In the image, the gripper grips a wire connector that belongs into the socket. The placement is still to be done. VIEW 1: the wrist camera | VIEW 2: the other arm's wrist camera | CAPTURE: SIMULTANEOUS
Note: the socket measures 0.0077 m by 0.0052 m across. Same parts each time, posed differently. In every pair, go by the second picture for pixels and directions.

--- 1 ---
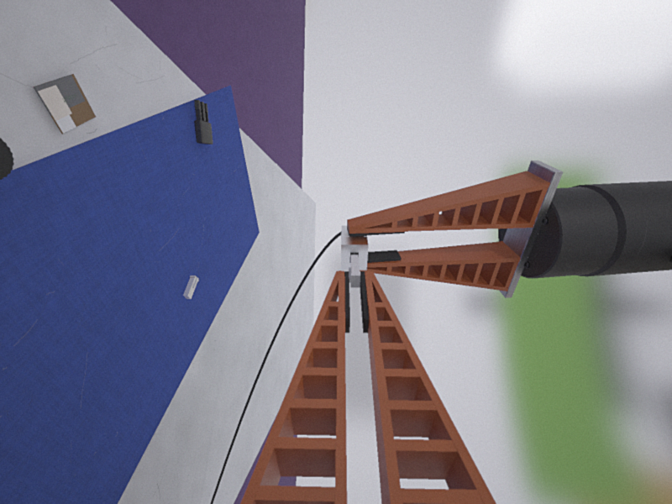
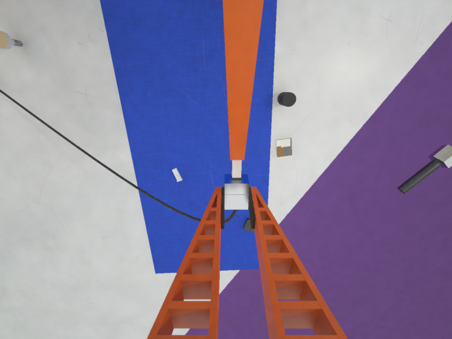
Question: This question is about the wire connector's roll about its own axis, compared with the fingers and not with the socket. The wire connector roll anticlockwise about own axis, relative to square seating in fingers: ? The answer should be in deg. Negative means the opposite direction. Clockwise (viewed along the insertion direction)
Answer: 0

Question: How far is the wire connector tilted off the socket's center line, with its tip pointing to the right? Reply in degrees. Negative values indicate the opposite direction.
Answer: 0

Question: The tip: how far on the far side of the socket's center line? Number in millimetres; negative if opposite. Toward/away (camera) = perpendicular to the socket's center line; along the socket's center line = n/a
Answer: 0
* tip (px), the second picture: (236, 176)
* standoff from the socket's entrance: 2 mm

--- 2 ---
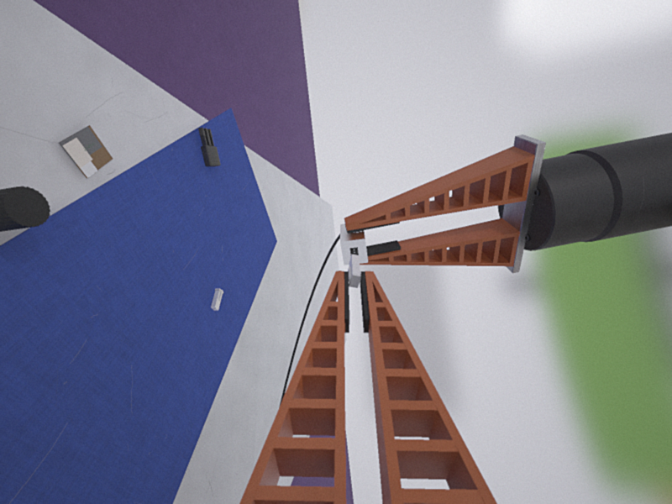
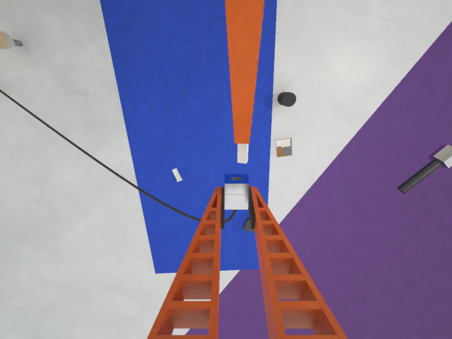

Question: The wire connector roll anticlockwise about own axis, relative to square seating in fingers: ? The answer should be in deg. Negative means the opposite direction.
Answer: -12

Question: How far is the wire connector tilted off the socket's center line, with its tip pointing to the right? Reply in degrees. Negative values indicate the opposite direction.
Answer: 0

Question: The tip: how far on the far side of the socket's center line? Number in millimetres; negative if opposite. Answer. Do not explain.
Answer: 1
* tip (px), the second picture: (242, 162)
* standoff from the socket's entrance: 14 mm

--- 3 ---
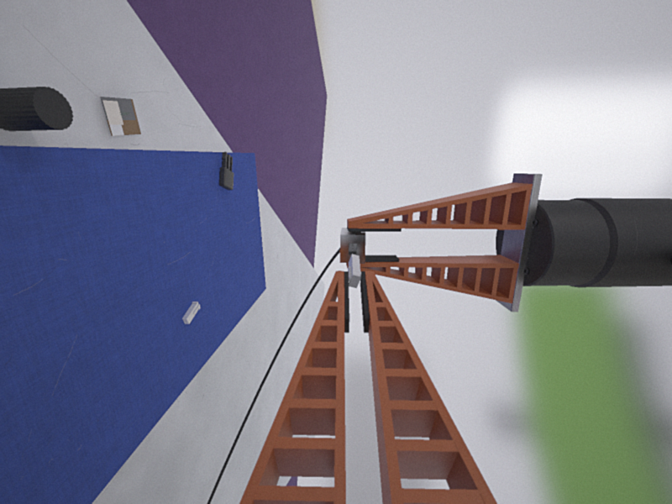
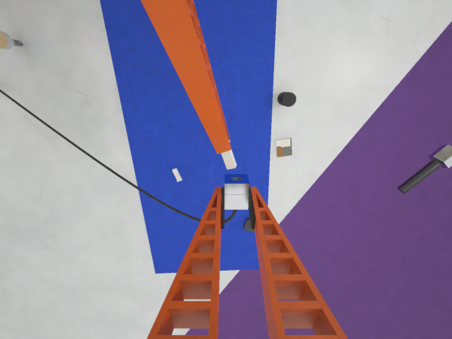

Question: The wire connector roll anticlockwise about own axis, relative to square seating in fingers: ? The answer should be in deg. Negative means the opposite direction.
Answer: -17

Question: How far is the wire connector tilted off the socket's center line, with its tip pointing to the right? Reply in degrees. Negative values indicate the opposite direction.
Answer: 18

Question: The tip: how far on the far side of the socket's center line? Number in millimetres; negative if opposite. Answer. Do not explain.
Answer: -1
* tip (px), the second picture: (232, 167)
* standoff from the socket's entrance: 10 mm

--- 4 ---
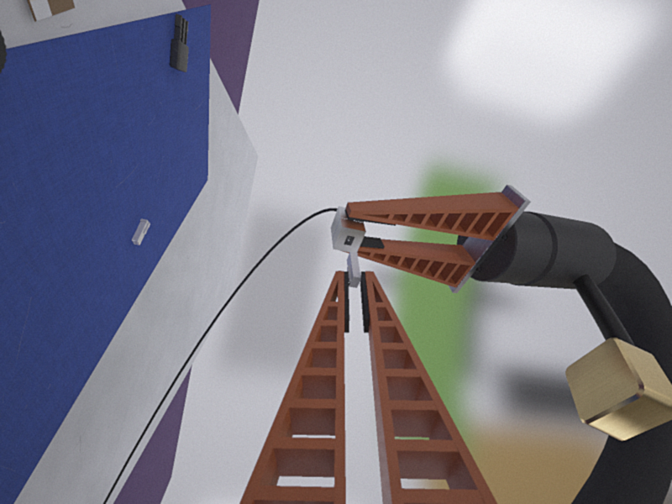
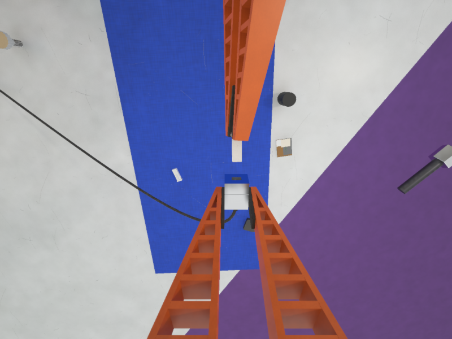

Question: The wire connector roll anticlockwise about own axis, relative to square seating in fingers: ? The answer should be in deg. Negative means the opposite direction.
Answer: -16

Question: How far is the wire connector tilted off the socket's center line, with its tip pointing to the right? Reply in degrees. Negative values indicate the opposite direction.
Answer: 1

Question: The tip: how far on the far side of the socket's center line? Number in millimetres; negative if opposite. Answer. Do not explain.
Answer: 0
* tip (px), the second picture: (236, 161)
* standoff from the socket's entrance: 15 mm

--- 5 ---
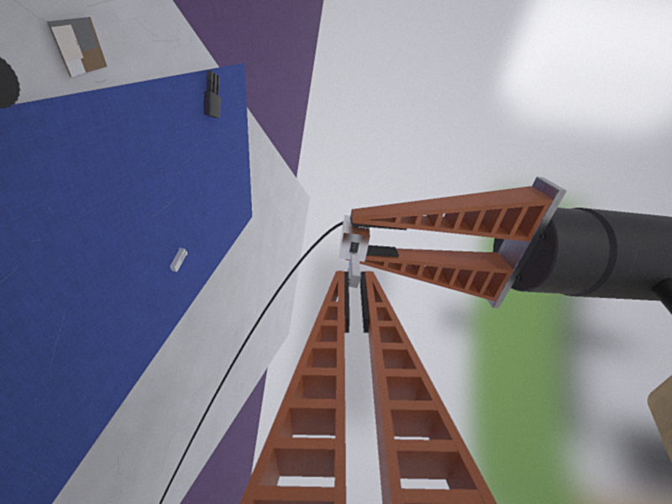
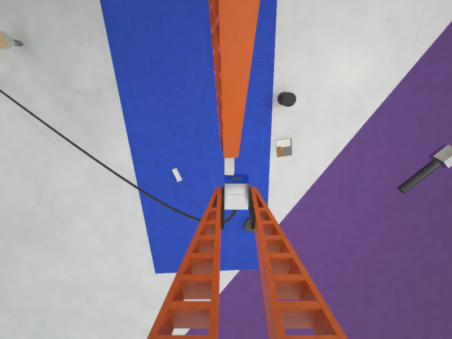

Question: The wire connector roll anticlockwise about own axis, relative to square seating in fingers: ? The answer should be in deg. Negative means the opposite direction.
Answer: -14

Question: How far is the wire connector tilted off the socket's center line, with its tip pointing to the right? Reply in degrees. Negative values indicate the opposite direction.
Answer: 0

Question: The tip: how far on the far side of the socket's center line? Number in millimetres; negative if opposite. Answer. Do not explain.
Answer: -1
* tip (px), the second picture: (229, 173)
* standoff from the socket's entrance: 4 mm
